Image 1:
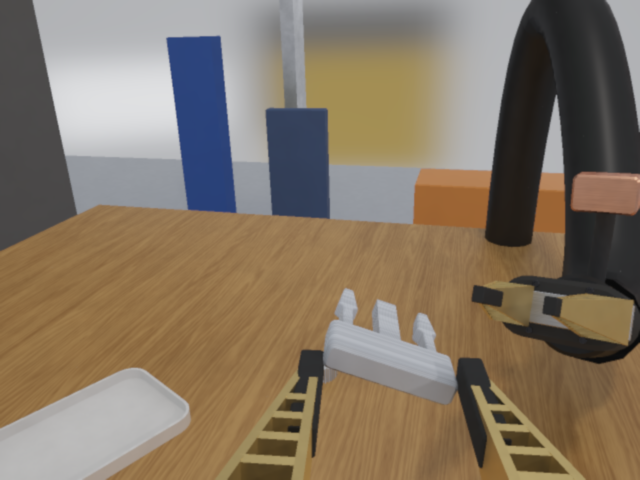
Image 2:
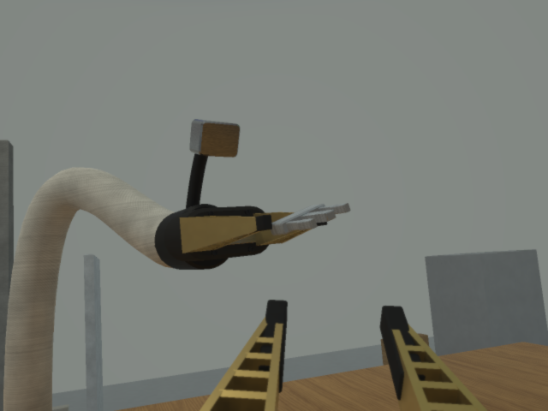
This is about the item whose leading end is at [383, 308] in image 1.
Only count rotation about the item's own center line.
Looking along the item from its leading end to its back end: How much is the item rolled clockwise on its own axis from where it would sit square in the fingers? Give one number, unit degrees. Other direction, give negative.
-17
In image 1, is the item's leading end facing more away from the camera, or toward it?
away
